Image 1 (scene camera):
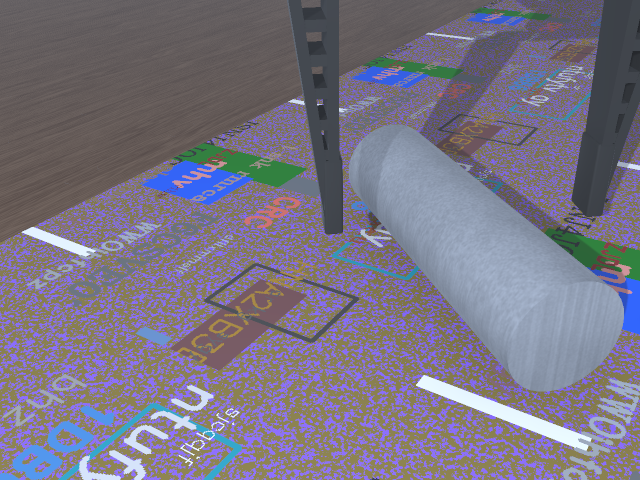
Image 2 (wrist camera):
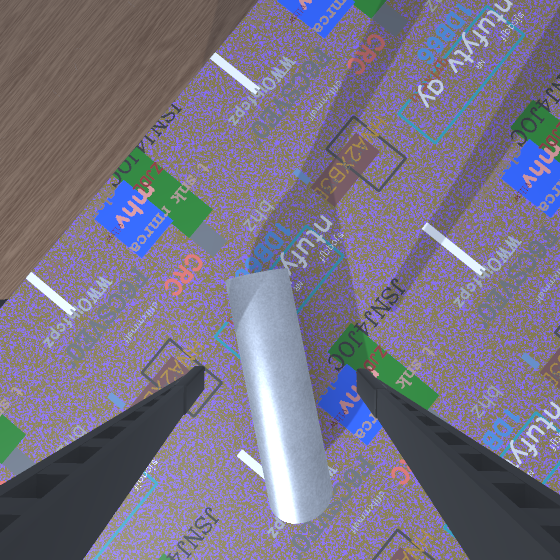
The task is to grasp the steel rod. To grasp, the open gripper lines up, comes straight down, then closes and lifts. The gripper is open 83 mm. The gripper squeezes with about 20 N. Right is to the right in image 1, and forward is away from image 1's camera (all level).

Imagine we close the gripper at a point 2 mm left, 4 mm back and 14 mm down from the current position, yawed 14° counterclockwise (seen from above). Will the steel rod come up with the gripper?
Yes
